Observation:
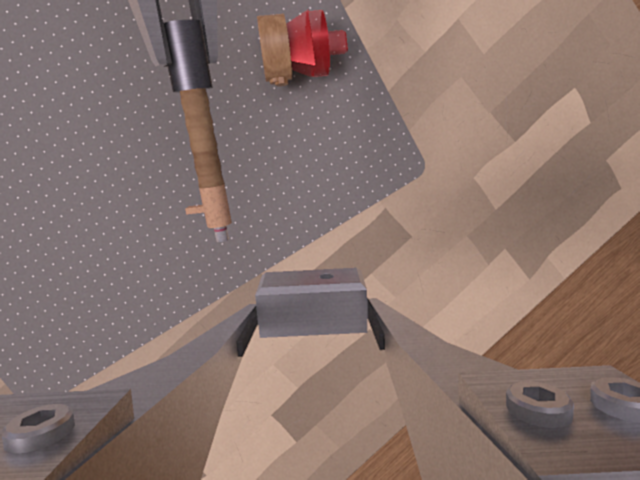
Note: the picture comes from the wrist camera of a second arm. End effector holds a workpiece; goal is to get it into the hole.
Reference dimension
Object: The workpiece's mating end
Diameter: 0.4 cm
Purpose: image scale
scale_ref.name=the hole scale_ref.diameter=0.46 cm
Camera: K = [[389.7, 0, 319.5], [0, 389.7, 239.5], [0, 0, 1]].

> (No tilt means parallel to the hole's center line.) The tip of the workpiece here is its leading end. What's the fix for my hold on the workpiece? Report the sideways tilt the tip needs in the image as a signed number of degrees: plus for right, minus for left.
-4°
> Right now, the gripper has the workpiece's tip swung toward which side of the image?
Right
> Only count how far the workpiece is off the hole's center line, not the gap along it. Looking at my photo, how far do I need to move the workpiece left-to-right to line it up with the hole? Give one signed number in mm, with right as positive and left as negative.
+31.5 mm
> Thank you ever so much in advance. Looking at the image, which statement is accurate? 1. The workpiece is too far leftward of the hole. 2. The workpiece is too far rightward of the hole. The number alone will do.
1
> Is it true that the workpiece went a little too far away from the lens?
Yes
